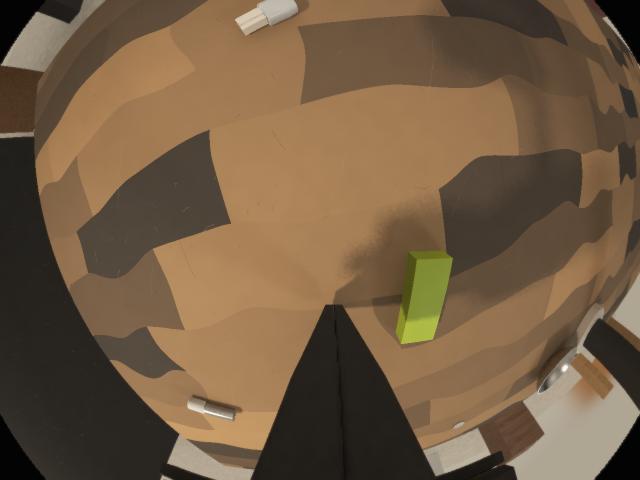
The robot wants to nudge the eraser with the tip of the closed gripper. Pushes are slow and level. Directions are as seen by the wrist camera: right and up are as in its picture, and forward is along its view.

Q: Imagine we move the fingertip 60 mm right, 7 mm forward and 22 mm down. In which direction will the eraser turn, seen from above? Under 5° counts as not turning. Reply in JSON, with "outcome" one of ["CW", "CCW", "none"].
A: {"outcome": "CCW"}
